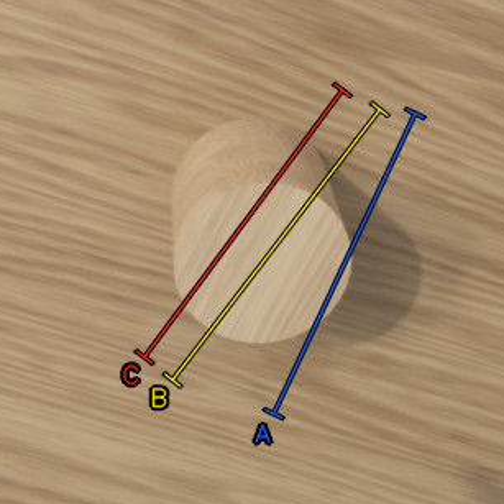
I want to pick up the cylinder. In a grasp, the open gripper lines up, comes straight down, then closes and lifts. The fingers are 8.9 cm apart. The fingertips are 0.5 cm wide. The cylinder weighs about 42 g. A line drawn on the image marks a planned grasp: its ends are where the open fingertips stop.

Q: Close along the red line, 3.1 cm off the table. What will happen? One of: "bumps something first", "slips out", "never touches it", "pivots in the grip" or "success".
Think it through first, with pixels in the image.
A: Open fingertips: [144, 357] and [342, 90]
Way in: clear.
The fingers overlap it by 1.5 cm from their tips.
Width at the pads: 4.2 cm
Once gripped, the pads press on it about 10° from head-on.
Weight: about 42 g
Center of mass: [255, 227], 0.6 cm horizontally from the middle of where it's gripped
The pads can hold that.
Answer: success
